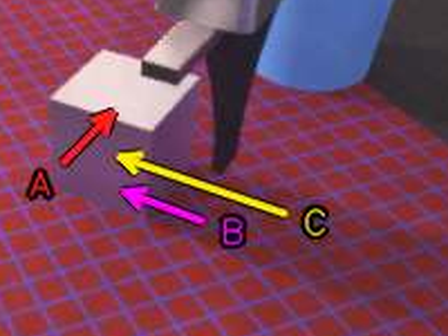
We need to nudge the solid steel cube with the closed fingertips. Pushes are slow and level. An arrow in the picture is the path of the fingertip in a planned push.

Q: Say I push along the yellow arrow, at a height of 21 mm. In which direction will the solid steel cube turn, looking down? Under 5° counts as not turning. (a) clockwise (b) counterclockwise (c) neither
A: a
